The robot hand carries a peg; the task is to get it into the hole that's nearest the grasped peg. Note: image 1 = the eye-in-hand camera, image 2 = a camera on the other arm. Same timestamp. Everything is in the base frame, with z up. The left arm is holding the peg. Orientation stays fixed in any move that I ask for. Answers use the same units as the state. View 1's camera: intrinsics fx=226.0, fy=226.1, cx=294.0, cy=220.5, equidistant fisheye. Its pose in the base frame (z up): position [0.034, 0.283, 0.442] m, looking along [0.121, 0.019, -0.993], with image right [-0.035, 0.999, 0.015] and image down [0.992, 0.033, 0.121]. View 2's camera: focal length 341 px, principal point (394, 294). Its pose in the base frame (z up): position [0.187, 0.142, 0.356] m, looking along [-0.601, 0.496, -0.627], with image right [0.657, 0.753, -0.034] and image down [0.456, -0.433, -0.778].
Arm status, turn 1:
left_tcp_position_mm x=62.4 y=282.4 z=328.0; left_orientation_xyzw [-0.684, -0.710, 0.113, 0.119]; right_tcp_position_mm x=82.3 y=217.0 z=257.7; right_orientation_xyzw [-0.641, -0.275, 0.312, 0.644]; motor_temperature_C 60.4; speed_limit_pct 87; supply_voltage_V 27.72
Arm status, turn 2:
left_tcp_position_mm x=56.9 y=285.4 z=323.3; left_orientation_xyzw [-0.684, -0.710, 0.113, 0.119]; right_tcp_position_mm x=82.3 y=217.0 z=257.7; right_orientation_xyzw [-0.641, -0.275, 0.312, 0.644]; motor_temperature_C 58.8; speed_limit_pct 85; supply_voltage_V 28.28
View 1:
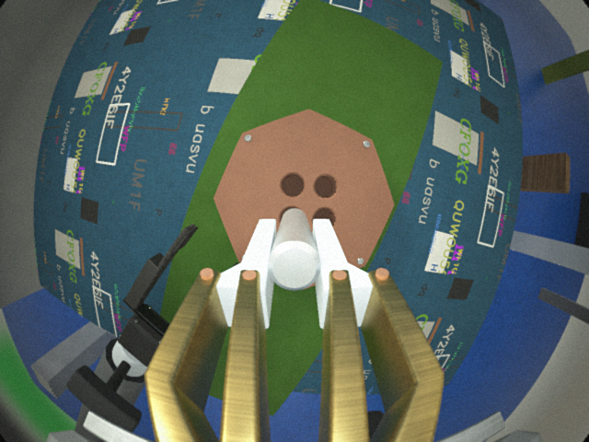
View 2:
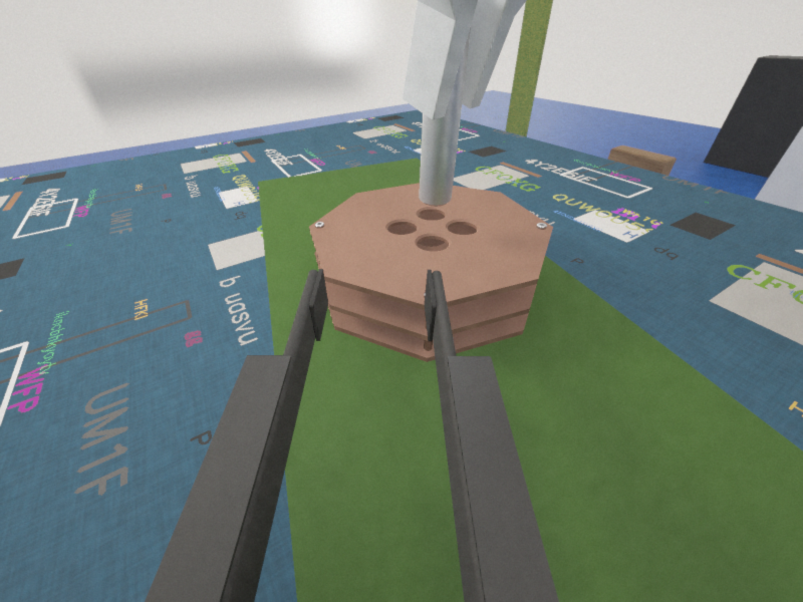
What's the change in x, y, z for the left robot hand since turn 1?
x=-5.5 y=3.0 z=-4.7
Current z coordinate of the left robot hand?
323.3
